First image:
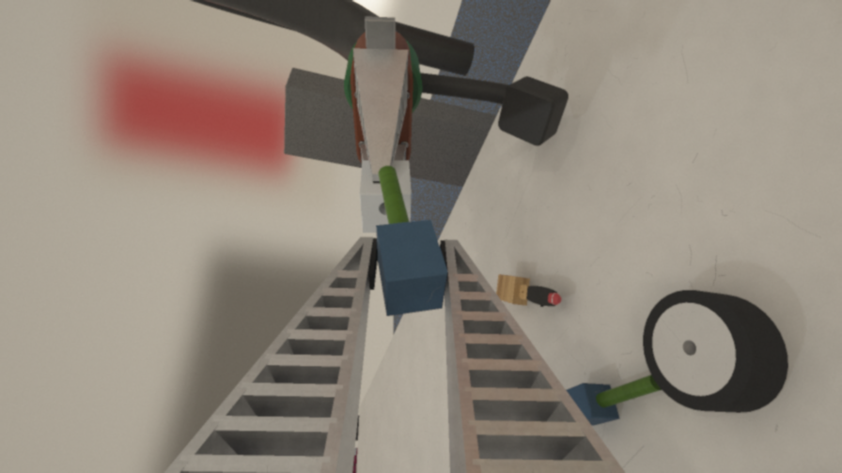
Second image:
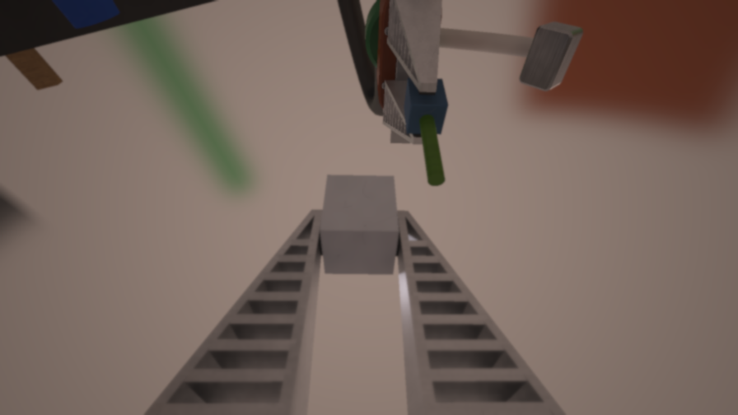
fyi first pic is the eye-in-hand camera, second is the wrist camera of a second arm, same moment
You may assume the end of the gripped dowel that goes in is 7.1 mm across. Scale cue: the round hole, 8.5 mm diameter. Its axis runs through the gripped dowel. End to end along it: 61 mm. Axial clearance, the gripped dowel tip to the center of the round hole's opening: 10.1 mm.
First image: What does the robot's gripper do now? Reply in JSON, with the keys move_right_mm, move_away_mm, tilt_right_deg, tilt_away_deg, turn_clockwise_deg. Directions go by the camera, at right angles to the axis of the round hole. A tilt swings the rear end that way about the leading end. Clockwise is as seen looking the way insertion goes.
{"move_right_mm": 0.3, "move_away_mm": 27.1, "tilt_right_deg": -8, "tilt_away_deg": 0, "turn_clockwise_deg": 0}
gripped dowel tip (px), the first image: (387, 173)
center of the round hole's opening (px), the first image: (387, 208)
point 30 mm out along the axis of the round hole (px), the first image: (387, 256)
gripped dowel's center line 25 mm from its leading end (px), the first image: (397, 214)
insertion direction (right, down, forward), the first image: [-0.06, -0.70, 0.71]
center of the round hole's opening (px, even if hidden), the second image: (369, 196)
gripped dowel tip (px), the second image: (436, 180)
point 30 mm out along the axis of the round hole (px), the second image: (369, 150)
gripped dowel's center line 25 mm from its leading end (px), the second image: (429, 139)
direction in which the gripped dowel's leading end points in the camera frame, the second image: [0.00, 0.79, -0.61]
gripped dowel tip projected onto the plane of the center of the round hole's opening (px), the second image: (440, 197)
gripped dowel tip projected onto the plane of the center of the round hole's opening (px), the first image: (387, 158)
